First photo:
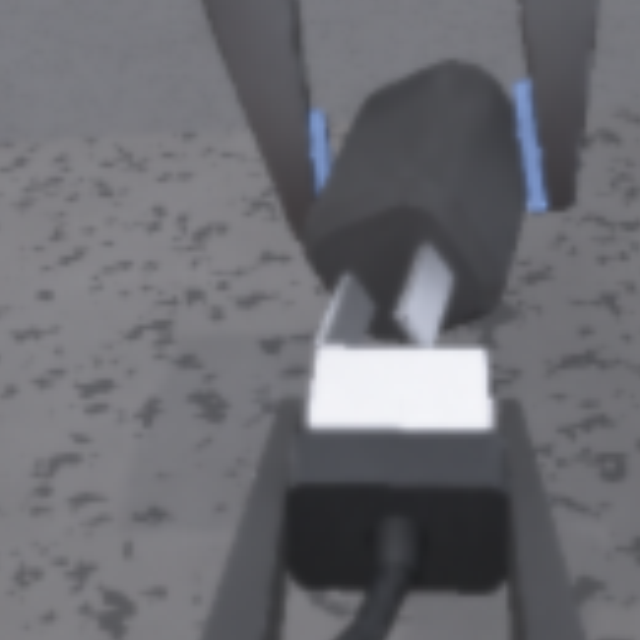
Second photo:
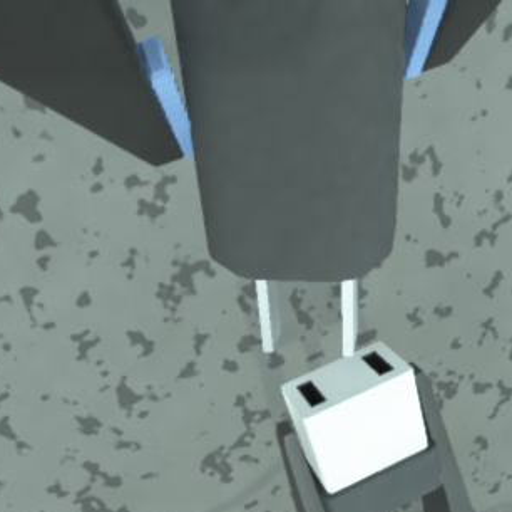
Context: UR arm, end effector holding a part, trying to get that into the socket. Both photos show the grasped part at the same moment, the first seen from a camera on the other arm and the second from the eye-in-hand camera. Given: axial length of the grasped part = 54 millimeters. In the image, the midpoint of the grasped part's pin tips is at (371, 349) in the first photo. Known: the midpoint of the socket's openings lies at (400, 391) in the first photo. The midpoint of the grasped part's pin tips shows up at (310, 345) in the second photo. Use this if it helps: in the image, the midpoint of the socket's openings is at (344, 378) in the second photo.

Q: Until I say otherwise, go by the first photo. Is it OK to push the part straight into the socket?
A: No. Swing the part's tail end 11 degrees to the left and 6 degrees away from the viewer, pivoting on its tip. Roll it 31 degrees anticlockwise, as seen from its tail end. Shift the part 3.9 mm to the right. Then slide it straight in.
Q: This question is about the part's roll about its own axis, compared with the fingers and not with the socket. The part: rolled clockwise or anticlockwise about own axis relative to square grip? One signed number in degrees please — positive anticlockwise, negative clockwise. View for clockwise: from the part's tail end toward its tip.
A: -22
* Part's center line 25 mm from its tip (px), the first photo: (411, 237)
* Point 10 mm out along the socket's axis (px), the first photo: (402, 344)
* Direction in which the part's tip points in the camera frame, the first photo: [-0.24, 0.56, -0.80]
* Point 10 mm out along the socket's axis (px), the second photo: (330, 328)
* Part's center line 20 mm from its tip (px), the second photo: (304, 223)
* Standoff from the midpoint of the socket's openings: 8.6 mm
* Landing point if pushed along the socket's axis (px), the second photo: (324, 387)
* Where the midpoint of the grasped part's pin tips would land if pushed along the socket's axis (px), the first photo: (368, 389)
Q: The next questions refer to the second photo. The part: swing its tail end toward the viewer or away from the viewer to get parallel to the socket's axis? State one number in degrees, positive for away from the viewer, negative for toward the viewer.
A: 3
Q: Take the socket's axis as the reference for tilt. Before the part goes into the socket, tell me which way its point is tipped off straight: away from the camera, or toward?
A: Away
